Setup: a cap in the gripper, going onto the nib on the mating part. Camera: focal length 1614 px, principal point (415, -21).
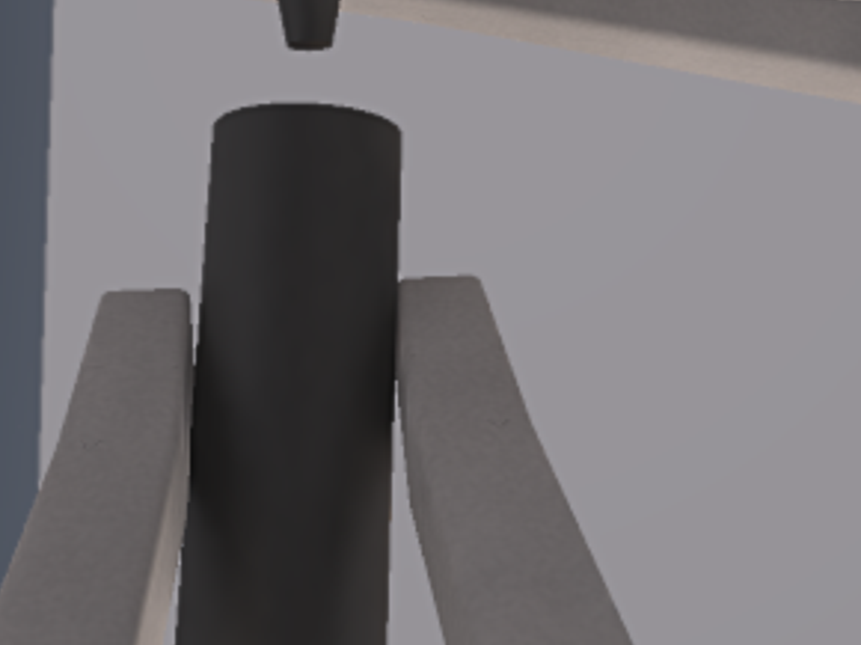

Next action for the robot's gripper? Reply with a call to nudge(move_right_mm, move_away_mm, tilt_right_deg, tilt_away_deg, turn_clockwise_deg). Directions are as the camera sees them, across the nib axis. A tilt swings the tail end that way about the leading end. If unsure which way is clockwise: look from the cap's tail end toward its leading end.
nudge(0.3, 0.0, 4, 5, 0)
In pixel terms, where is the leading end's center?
(308, 129)
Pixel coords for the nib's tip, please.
(309, 45)
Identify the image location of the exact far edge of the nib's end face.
(309, 51)
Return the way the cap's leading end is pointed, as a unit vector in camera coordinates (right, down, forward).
[0.03, -0.93, 0.36]
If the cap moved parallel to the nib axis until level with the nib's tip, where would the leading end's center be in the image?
(306, 45)
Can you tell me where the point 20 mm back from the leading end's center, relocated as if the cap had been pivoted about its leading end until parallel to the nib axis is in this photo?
(311, 337)
